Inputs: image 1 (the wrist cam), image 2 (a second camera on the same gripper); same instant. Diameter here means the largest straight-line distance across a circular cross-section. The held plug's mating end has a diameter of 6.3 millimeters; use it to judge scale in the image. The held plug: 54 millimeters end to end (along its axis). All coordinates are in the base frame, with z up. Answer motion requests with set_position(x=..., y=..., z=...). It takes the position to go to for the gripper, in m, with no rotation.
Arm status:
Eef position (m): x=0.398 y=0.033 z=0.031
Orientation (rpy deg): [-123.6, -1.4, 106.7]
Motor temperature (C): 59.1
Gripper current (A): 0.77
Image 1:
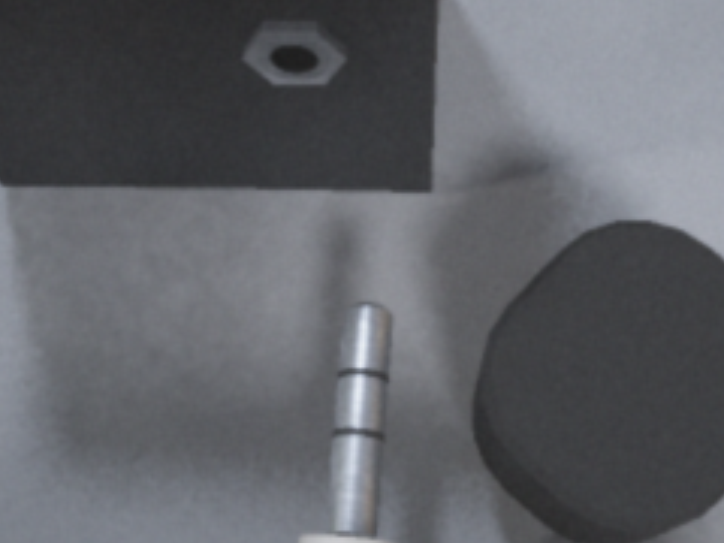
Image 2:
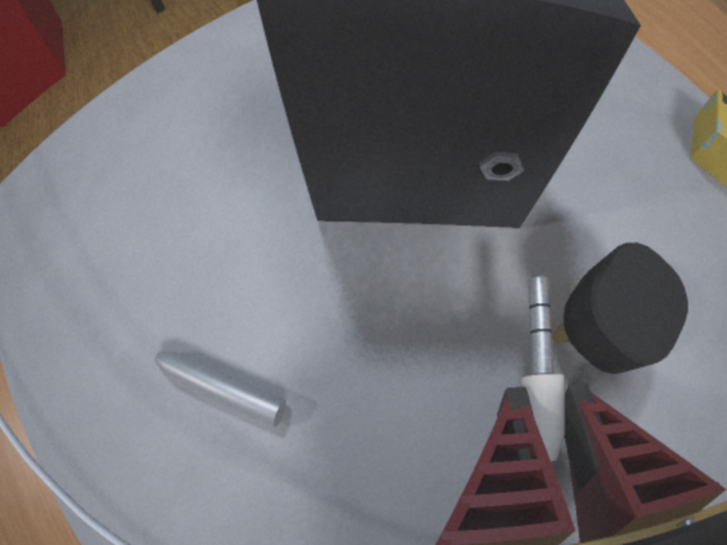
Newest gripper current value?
0.77 A
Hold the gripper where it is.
set_position(x=0.398, y=0.033, z=0.031)
